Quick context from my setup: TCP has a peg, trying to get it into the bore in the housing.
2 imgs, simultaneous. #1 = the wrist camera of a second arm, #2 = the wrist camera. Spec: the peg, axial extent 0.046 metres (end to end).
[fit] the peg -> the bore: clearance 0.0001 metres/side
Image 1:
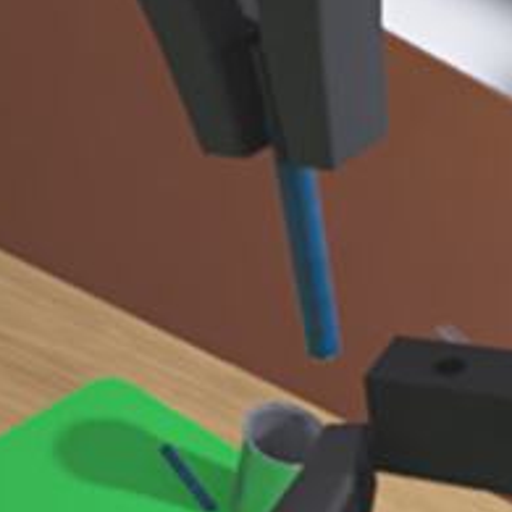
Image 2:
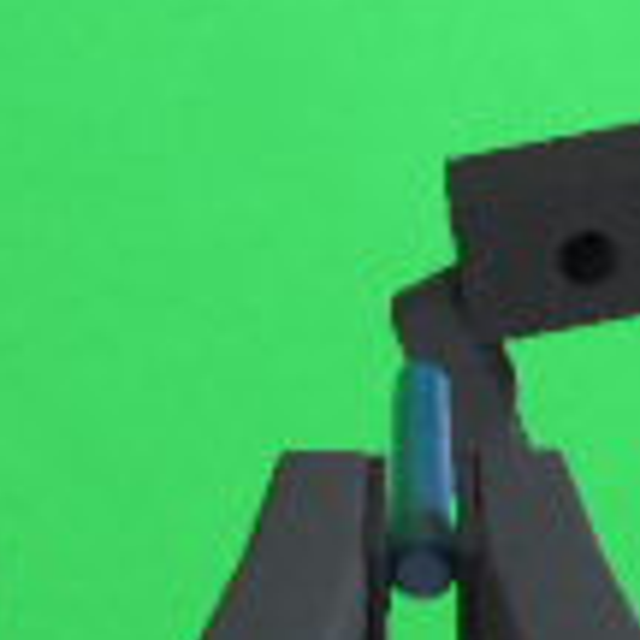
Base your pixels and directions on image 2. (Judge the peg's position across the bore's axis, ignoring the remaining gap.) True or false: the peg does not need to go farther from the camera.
True
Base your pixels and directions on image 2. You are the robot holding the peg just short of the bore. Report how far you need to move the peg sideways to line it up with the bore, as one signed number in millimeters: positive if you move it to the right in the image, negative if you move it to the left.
+21.1 mm
